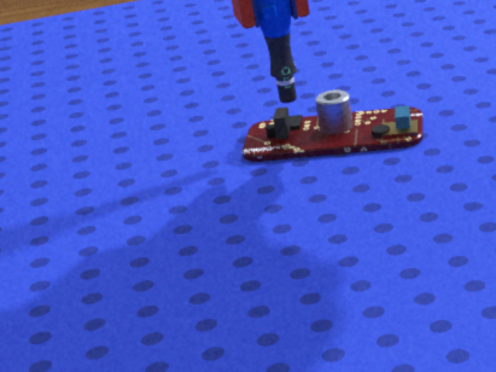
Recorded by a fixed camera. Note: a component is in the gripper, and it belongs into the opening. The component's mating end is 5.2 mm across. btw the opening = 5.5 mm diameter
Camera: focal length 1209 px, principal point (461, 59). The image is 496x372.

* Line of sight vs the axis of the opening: 68°
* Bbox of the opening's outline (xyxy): [323, 92, 341, 100]
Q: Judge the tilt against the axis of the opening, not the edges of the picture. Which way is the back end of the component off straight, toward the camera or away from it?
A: Toward the camera, by 5°.
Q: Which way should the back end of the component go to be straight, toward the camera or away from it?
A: Away from the camera, by 5°.
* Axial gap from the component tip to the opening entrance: 2.2 mm
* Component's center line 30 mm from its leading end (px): (272, 7)
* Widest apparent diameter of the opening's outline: 18 px
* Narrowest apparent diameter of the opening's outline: 7 px
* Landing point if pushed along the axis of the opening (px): (289, 105)
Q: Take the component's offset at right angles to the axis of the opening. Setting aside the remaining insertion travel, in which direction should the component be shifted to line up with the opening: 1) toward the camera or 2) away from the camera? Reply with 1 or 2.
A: 2
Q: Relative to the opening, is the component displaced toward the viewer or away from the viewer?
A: Toward the viewer
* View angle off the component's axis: 63°
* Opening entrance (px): (332, 96)
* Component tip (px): (288, 99)
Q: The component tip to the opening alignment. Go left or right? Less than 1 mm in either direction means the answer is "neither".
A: Right
